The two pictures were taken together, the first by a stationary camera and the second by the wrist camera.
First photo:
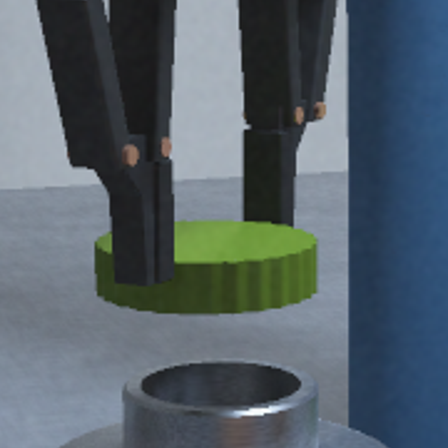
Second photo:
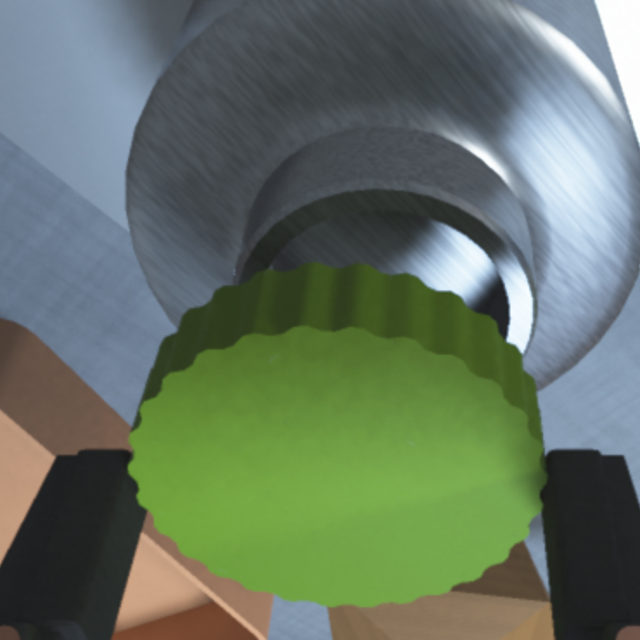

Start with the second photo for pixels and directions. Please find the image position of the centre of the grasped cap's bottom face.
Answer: (346, 425)
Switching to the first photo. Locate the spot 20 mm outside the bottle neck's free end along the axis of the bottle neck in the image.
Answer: (220, 309)
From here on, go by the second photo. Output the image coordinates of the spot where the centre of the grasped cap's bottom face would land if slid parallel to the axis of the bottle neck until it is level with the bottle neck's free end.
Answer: (356, 315)
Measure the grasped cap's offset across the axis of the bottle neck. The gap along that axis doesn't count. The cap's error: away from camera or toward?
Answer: Toward the camera.
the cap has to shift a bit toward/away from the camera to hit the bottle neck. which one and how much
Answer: away, 0.7 mm
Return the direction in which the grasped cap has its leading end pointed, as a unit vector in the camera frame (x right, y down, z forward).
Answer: [0.00, -0.73, 0.69]
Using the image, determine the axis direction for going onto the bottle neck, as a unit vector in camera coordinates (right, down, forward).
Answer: [0.00, -0.73, 0.69]
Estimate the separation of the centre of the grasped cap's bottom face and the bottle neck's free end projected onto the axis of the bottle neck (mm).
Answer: 26.4 mm
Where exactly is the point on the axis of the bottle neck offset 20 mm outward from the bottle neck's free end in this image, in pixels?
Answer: (380, 401)
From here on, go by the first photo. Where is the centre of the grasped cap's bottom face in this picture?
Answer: (207, 288)
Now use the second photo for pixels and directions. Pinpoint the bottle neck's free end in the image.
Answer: (385, 321)
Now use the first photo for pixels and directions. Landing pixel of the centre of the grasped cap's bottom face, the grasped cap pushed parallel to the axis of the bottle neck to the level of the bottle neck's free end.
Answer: (207, 387)
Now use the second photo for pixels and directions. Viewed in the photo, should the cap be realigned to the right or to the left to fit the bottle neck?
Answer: Right
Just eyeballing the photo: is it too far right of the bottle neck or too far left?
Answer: It's too far left.
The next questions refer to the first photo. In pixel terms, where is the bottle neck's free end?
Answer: (220, 383)
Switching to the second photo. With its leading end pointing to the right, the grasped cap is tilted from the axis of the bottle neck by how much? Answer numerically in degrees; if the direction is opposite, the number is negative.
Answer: 0
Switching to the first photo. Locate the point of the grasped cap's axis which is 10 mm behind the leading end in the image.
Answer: (206, 250)
